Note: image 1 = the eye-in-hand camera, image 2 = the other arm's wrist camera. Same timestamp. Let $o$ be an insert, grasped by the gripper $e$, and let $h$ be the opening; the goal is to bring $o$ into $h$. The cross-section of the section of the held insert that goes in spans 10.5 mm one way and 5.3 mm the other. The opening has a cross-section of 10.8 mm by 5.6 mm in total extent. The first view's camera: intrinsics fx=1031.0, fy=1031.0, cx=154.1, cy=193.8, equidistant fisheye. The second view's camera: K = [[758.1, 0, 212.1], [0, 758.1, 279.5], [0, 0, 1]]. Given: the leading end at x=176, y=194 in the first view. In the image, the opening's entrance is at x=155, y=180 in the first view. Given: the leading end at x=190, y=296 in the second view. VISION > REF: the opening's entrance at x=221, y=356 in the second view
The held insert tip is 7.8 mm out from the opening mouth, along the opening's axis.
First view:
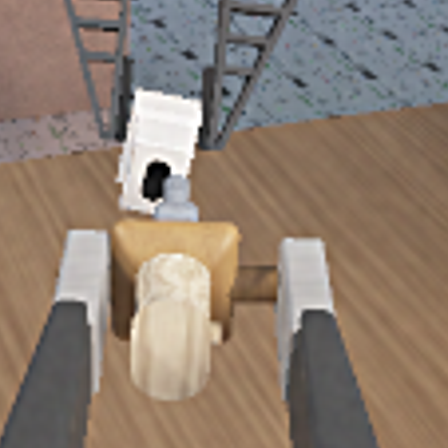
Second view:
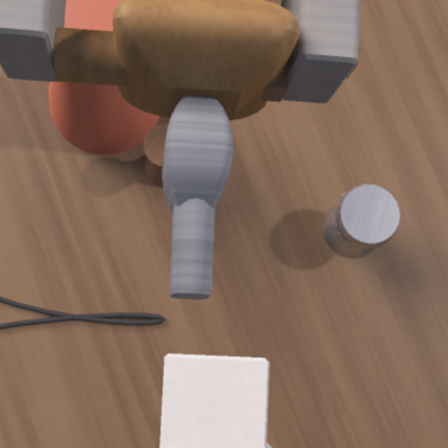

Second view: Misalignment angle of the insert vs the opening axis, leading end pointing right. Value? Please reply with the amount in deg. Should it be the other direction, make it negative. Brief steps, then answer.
Leading end at x=190, y=296
30 mm back along its center line: x=199, y=78
If it were straight, that would be at x=200, y=78
The difference has a component of 1.6 px left
At about 7.29 px/mm, that's 1.6 / 7.29 = 0.2 mm
Its rear end leans asin(0.2 / 30) = 0° that way
Final answer: 0
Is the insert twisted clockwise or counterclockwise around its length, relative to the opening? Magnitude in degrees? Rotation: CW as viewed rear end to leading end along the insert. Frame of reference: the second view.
10 degrees counterclockwise
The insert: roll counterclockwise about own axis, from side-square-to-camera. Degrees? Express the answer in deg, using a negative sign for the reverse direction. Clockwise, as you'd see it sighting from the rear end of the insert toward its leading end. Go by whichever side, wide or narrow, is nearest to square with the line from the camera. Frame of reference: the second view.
4
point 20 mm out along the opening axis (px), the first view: x=151, y=229
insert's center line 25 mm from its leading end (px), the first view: x=174, y=260
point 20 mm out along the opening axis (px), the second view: x=227, y=210
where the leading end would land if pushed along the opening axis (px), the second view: x=187, y=355
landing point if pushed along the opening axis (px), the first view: x=177, y=176
